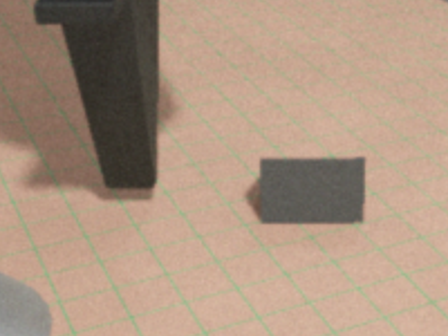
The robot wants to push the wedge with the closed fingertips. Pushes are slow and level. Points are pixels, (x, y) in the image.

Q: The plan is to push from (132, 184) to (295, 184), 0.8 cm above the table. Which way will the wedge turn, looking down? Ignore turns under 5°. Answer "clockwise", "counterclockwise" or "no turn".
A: no turn
